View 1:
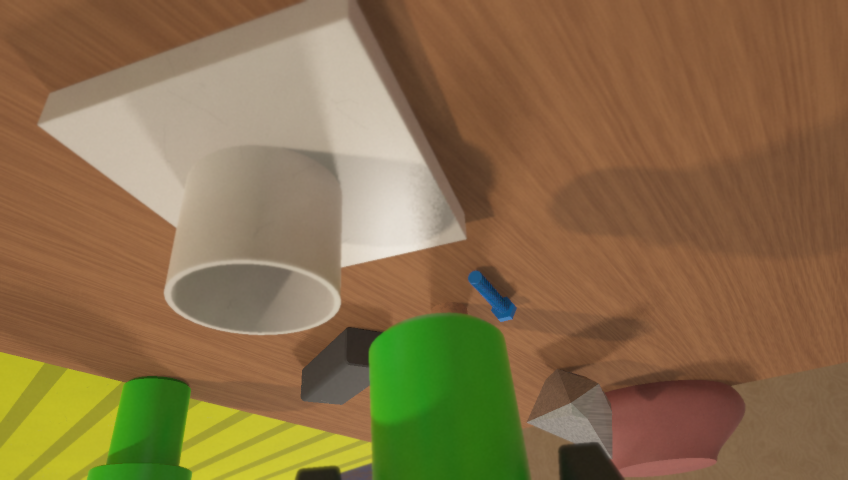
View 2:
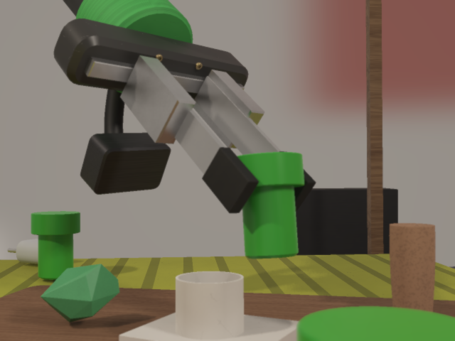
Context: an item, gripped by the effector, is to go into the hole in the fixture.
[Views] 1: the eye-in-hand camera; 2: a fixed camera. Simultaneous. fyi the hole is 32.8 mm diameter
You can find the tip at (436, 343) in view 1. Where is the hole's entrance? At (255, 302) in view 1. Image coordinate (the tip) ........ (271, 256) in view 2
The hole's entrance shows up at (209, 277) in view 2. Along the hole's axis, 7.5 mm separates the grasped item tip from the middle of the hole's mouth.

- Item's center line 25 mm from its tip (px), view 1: (449, 461)
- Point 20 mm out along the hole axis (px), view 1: (245, 397)
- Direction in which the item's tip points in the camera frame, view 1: [-0.08, -0.79, 0.61]
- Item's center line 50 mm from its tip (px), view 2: (265, 166)
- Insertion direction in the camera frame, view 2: [0.00, 1.00, -0.01]
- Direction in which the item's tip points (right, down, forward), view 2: [0.06, 0.99, -0.10]
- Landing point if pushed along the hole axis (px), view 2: (271, 270)
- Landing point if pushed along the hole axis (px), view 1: (434, 311)
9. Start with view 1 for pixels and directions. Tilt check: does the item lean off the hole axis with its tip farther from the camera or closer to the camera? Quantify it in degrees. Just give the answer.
Farther, 6°
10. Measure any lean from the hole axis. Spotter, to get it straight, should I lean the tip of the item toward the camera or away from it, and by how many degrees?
Toward the camera, 6°
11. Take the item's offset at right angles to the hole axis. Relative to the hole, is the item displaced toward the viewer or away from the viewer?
Away from the viewer
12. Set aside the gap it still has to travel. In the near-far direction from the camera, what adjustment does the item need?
Move it nearer the camera.
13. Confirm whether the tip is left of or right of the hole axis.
Right
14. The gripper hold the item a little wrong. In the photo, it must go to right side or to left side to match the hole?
Left side
